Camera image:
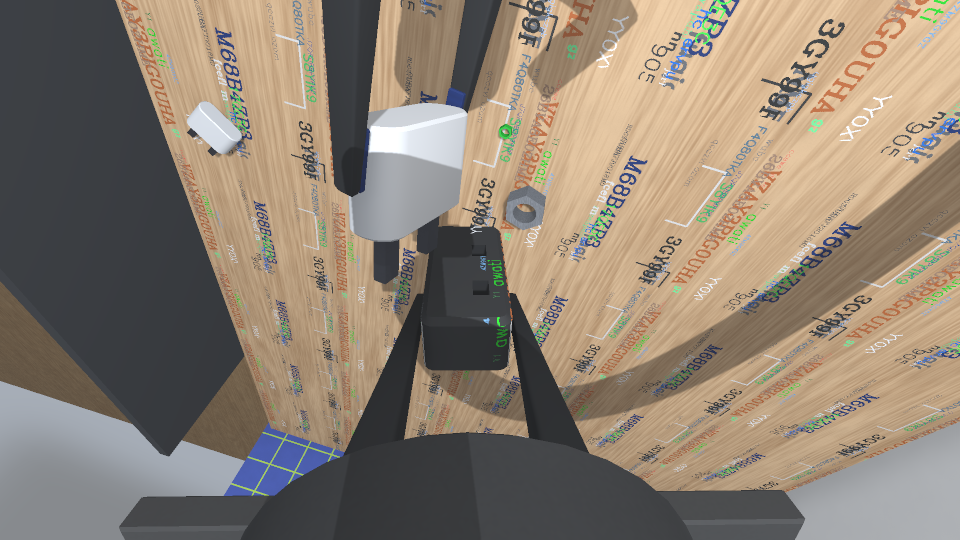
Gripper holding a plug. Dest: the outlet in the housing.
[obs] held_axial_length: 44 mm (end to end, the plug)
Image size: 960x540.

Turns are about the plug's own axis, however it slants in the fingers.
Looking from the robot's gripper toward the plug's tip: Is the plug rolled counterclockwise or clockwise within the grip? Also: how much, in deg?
0°

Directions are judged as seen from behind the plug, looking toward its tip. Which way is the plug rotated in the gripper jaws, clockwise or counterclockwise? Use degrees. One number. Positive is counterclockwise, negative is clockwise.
0

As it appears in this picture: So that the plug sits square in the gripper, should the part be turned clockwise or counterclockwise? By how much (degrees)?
0°
